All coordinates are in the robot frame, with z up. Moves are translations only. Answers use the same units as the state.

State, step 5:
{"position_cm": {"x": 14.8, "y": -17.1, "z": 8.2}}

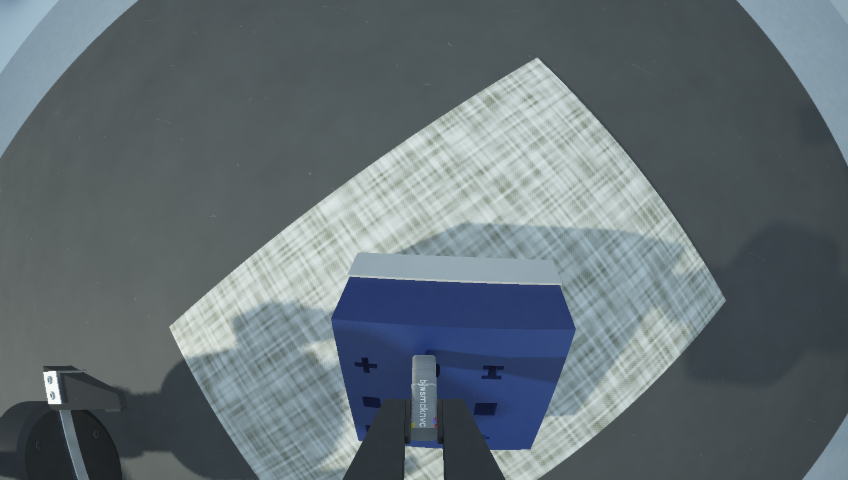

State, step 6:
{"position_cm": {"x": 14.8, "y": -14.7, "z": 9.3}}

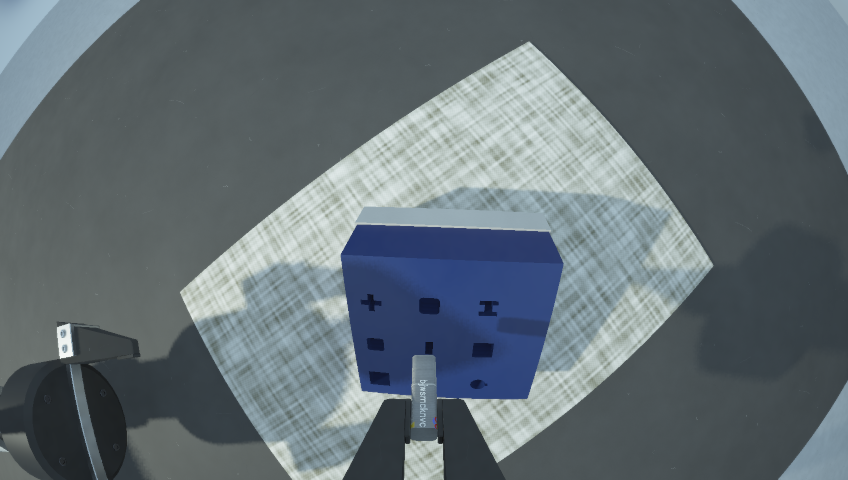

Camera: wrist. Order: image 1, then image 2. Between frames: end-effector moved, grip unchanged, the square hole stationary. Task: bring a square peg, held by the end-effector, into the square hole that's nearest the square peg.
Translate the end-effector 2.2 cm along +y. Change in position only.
{"x": 0.0, "y": 2.2, "z": 0.0}

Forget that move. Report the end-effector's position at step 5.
{"x": 14.8, "y": -17.1, "z": 8.2}

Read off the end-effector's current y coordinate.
-14.7 cm
